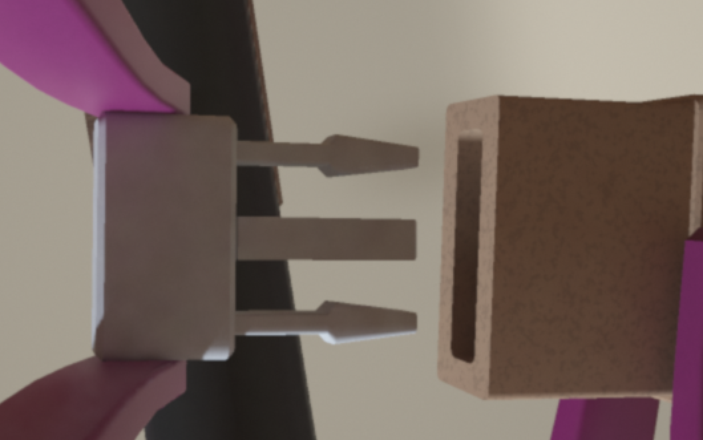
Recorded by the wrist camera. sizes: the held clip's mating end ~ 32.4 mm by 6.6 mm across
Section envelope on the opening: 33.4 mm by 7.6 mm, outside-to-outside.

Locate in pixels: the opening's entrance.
(466, 245)
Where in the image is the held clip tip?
(409, 239)
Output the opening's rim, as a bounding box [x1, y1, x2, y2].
[450, 127, 483, 365]
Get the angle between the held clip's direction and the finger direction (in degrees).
66.6
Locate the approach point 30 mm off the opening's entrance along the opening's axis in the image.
(265, 243)
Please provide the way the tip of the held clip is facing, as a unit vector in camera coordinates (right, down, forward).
[0.98, 0.01, 0.21]
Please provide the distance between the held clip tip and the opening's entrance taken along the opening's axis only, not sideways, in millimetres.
2.5
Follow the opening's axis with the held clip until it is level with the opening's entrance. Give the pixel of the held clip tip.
(424, 240)
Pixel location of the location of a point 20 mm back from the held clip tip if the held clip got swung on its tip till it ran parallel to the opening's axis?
(288, 238)
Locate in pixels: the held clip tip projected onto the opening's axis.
(450, 245)
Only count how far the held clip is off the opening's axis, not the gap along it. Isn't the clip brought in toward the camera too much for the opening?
No
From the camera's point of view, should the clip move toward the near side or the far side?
Toward the near side.
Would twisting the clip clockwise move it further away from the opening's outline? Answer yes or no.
No
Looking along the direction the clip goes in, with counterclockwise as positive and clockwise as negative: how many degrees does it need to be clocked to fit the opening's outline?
-2.7°
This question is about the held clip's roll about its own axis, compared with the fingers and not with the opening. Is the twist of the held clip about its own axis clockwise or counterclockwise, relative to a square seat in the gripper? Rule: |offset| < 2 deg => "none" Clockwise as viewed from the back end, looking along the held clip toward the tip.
none
